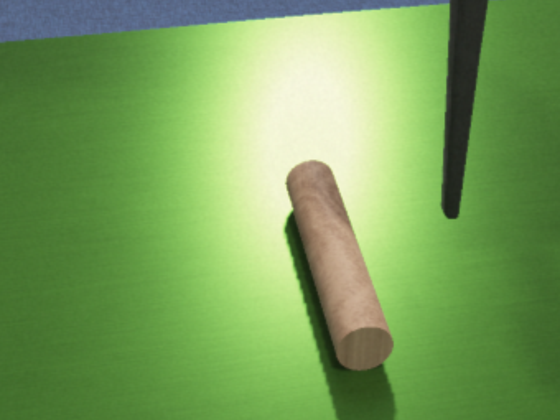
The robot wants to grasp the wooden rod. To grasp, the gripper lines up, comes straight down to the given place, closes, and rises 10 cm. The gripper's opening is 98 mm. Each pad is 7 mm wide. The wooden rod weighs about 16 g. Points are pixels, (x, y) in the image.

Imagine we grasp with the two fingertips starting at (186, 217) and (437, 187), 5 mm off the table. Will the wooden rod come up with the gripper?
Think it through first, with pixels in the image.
Way in: clear.
The fingers overlap it by 14 mm from their tips.
Width at the pads: 18 mm
Once gripped, the pads press on it head-on.
Weight: about 16 g
Center of mass: (335, 257), 41 mm horizontally from the middle of where it's gripped
The pads can hold that.
Answer: Yes.
